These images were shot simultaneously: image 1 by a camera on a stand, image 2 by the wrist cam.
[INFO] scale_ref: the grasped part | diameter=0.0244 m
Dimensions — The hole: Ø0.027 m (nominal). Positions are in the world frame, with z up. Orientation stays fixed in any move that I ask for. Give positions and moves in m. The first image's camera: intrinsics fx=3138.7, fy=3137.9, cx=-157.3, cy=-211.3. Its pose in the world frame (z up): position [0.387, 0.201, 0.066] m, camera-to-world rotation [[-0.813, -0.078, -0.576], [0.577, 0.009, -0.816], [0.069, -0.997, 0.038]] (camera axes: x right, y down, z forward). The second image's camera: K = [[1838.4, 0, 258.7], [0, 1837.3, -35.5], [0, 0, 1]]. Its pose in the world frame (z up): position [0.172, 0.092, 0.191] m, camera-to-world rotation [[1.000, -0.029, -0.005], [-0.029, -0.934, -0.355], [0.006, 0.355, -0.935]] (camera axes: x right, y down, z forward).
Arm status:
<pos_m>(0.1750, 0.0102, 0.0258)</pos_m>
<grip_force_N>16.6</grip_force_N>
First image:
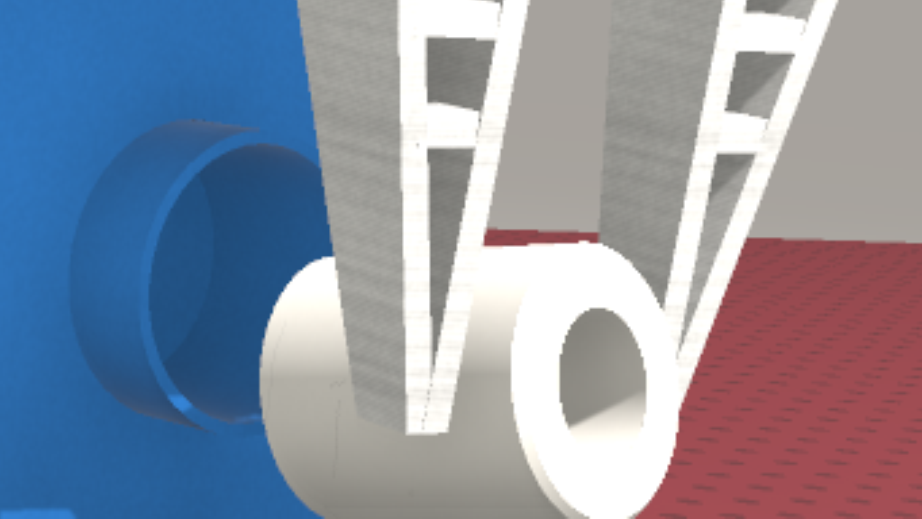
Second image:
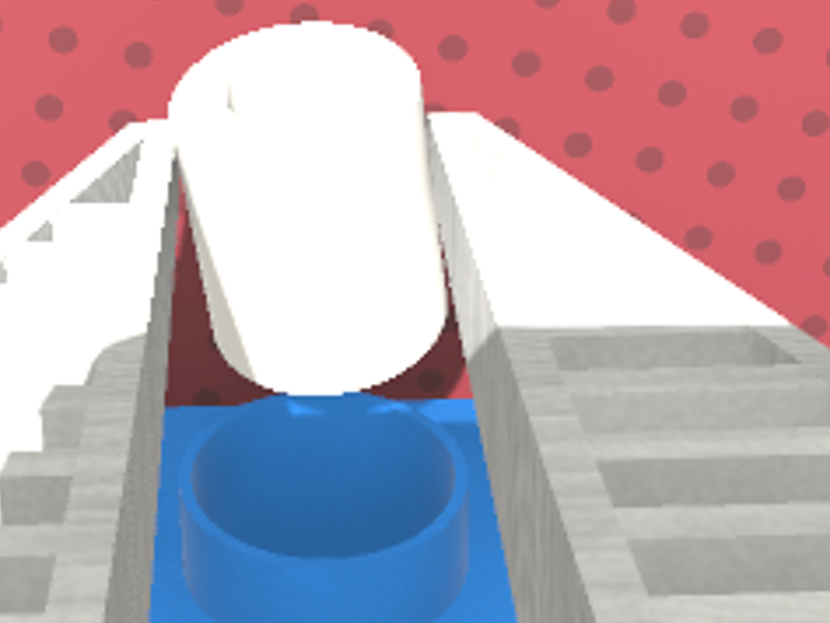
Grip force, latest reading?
16.6 N

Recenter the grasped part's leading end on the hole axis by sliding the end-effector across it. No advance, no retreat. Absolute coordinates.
(0.1738, 0.0102, 0.0336)
